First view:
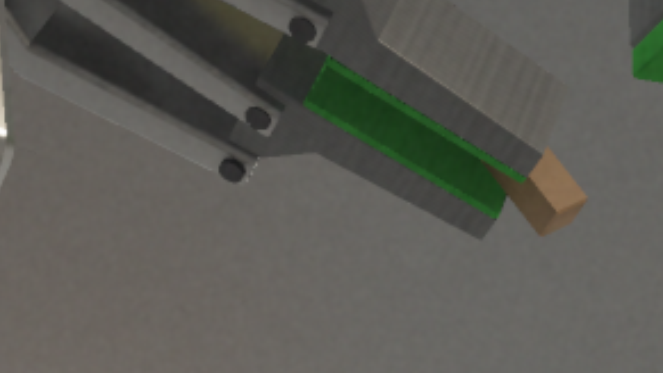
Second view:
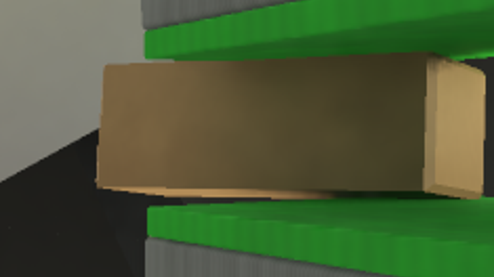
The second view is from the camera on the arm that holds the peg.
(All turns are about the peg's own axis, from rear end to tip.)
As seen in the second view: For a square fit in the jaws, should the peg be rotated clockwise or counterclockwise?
counterclockwise

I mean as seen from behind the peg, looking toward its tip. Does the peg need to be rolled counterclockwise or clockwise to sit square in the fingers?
counterclockwise

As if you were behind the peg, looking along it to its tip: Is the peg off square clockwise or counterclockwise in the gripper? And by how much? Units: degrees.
clockwise, 7°
